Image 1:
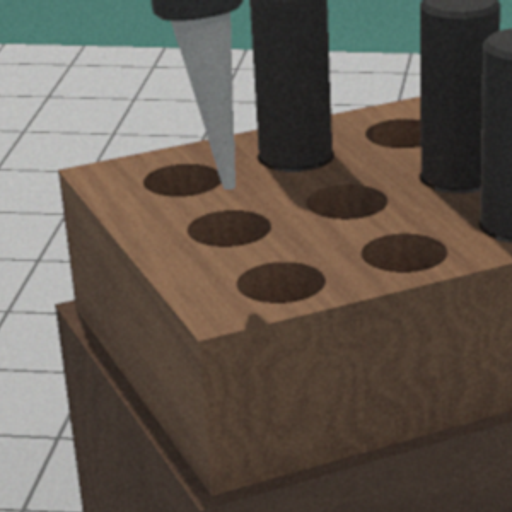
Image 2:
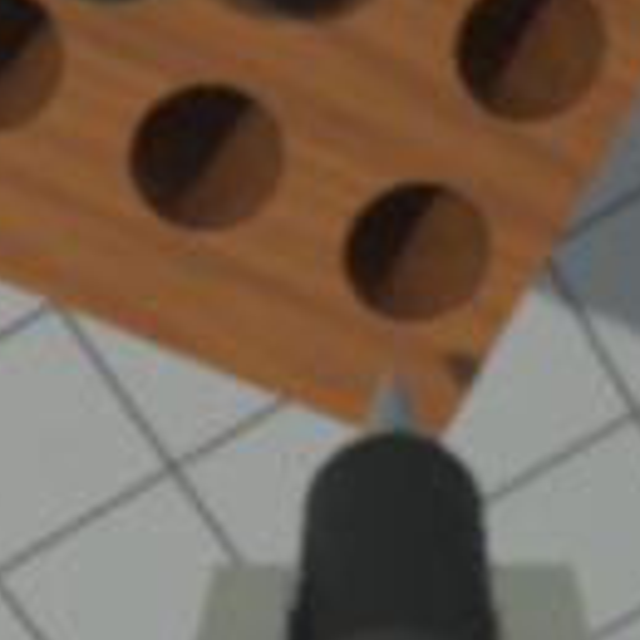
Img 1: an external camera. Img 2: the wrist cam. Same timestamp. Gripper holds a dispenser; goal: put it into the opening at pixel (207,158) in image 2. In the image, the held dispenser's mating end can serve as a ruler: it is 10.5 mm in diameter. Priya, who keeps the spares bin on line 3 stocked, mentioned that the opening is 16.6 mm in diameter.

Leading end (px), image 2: (393, 378)
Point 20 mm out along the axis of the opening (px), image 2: (226, 224)
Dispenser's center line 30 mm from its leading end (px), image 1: (201, 19)
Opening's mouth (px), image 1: (229, 228)
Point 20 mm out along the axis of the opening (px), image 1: (222, 132)
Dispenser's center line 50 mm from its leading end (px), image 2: (393, 609)
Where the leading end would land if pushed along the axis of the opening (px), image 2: (363, 304)
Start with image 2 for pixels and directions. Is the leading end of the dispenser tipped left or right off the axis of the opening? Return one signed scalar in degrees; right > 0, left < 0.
+8.5
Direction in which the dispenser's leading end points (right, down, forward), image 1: [0.12, 0.90, 0.42]
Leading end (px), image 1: (229, 187)
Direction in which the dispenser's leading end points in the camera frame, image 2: [0.00, -0.33, 0.94]
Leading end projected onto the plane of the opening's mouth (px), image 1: (236, 285)
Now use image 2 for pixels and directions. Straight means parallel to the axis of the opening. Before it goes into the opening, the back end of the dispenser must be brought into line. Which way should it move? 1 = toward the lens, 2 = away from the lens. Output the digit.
2
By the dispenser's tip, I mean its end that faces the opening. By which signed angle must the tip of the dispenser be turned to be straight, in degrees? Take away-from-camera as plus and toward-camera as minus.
-5.6°
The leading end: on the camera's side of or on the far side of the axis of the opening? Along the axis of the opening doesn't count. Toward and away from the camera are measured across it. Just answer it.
Far side
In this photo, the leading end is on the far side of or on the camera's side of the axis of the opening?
Far side
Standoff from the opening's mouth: 19.7 mm
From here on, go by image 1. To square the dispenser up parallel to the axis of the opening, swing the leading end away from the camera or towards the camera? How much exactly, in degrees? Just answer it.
Away, 8.6°
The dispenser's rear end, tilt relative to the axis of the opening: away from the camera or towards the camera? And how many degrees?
Away, 8.6°
